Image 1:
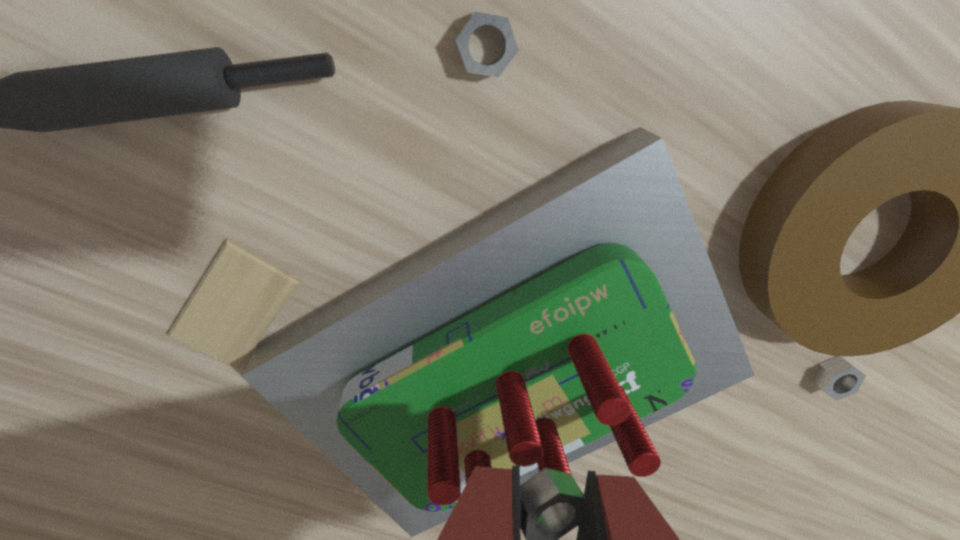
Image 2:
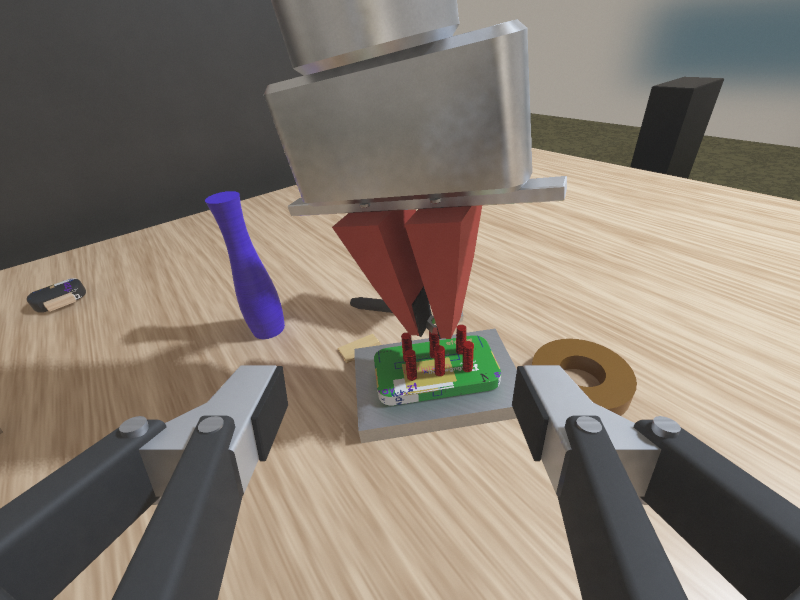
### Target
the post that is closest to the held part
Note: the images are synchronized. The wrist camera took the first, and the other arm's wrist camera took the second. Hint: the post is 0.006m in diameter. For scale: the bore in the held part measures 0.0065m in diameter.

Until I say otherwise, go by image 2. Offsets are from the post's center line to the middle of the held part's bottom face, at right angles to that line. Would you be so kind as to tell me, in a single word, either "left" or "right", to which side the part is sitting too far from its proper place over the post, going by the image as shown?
right
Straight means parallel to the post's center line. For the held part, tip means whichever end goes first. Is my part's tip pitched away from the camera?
Yes.
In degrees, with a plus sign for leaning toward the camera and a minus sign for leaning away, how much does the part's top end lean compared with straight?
+3.3°
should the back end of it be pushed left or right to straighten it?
left
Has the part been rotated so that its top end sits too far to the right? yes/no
yes
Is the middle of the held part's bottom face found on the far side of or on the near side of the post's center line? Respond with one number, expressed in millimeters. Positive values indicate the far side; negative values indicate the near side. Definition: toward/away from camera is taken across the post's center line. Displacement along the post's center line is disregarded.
-3
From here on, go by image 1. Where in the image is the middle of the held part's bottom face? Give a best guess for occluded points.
[541, 492]
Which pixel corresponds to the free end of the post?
[526, 455]
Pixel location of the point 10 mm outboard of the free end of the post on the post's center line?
[538, 507]
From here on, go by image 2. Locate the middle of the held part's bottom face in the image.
[435, 328]
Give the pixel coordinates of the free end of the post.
[434, 331]
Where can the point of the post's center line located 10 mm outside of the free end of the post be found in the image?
[433, 317]
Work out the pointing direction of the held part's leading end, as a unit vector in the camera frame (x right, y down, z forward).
[-0.14, 0.76, 0.63]
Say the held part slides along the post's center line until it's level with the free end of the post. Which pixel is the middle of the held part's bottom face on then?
[435, 335]
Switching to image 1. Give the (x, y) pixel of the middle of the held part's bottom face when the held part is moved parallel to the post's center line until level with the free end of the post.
[535, 466]
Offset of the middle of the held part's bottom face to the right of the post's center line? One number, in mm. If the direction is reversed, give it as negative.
1
